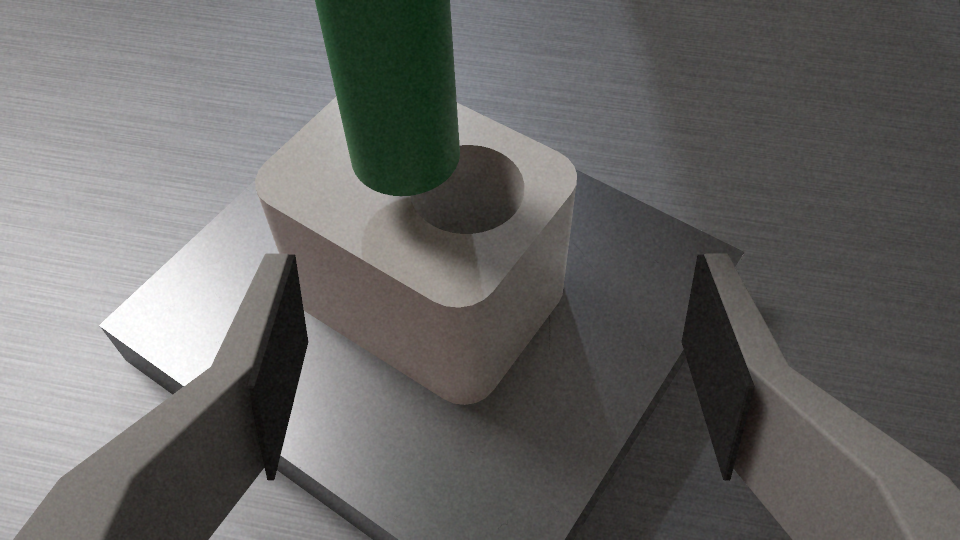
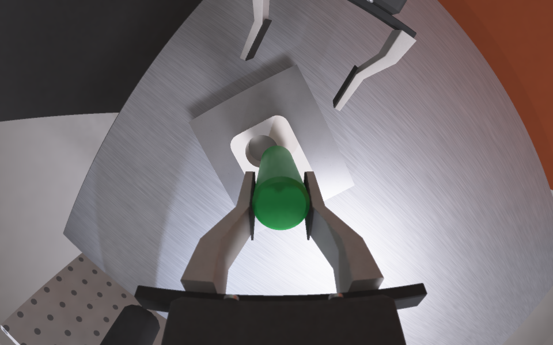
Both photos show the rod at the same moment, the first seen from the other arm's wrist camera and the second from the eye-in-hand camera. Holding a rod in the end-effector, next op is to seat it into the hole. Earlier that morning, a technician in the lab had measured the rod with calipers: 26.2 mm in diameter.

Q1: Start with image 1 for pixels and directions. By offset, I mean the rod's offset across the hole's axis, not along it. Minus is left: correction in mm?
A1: 14.4 mm
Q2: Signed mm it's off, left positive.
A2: 14.4 mm
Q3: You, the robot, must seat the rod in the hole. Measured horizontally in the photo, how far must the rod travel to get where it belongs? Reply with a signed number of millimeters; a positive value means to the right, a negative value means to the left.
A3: +14.4 mm
